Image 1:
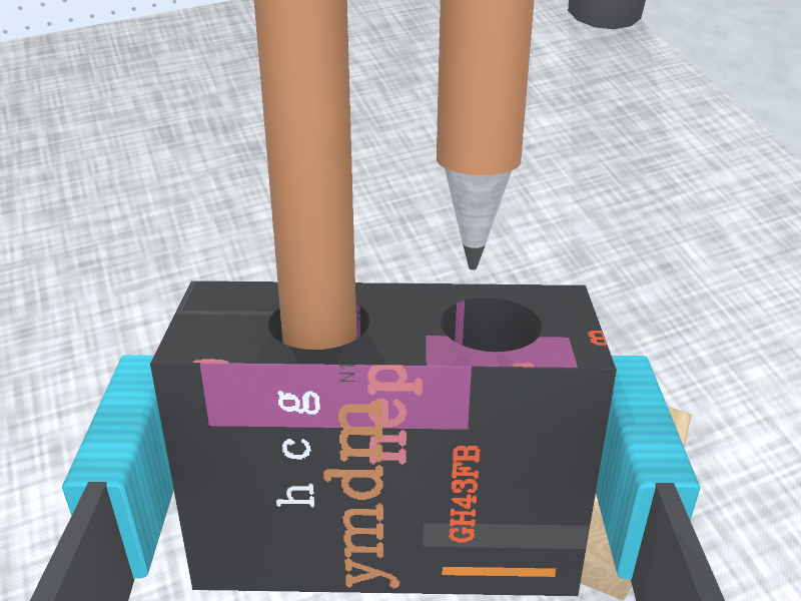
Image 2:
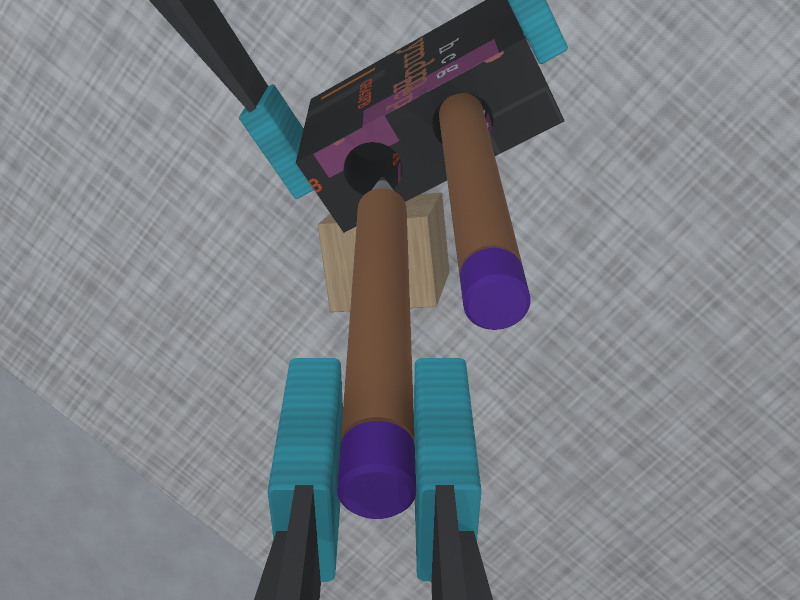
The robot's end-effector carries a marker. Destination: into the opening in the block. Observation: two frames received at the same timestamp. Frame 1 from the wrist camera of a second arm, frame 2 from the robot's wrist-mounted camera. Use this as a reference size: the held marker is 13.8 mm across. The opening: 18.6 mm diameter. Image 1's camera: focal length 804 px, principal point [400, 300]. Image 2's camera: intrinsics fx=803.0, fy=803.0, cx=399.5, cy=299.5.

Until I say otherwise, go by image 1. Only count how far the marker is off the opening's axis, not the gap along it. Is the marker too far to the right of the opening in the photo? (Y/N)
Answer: N
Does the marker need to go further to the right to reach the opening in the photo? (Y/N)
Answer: Y
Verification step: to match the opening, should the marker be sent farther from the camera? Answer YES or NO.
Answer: YES
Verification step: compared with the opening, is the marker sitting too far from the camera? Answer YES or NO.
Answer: NO
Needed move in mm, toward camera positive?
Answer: -0.9 mm
